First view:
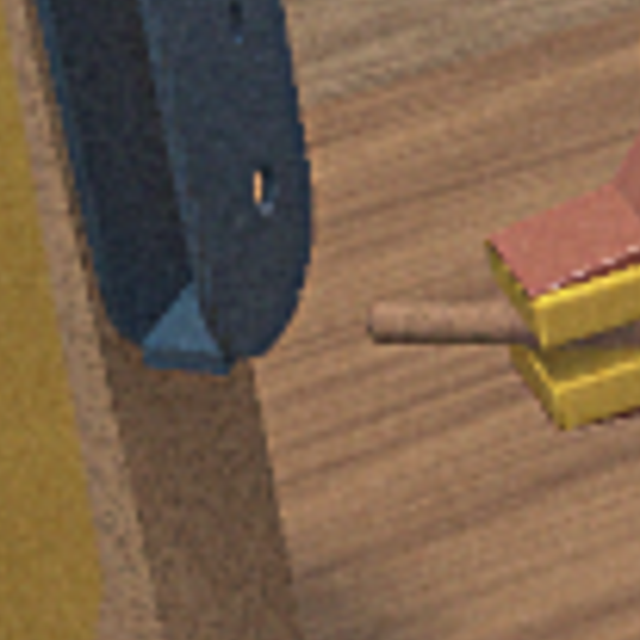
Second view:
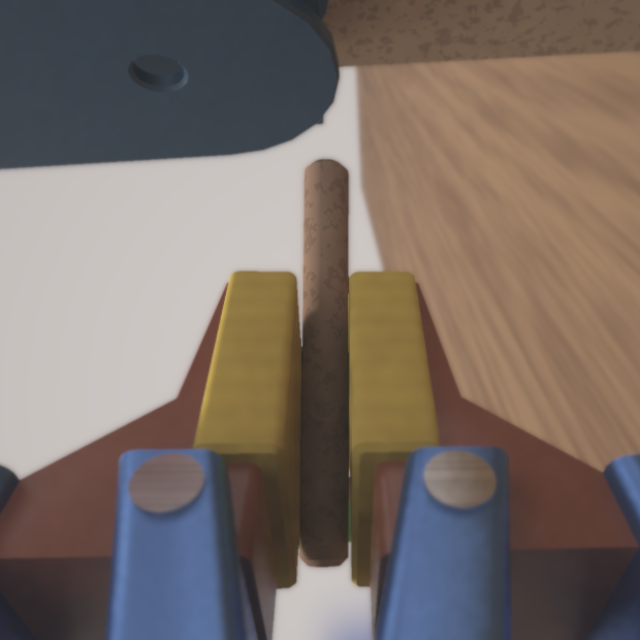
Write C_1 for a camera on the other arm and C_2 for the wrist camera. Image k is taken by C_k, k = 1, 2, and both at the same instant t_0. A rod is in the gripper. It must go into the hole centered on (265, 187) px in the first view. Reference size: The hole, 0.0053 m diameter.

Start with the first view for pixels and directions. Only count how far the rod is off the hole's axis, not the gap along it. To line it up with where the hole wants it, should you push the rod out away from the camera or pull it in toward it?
Pull in
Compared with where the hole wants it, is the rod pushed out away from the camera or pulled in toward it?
Pushed out
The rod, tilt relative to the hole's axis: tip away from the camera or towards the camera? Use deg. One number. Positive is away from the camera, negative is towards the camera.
2.6
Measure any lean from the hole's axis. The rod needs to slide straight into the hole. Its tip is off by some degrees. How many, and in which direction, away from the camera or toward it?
2.6 degrees, away from the camera.
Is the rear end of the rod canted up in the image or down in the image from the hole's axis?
up
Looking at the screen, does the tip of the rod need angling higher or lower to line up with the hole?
Higher
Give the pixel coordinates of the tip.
[373, 323]
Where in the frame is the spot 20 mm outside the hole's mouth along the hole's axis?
[427, 201]
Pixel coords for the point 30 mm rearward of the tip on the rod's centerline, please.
[613, 326]
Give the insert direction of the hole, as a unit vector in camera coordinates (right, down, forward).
[-0.96, -0.11, 0.25]
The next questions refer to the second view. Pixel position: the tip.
[326, 166]
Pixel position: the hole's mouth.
[158, 74]
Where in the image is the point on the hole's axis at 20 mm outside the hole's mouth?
[167, 253]
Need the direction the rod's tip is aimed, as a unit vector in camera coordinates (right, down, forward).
[0.00, -0.99, 0.15]
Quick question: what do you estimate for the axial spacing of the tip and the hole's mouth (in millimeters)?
11 mm
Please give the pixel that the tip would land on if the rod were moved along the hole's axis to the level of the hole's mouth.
[318, 70]
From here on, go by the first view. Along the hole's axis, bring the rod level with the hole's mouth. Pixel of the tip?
[284, 314]
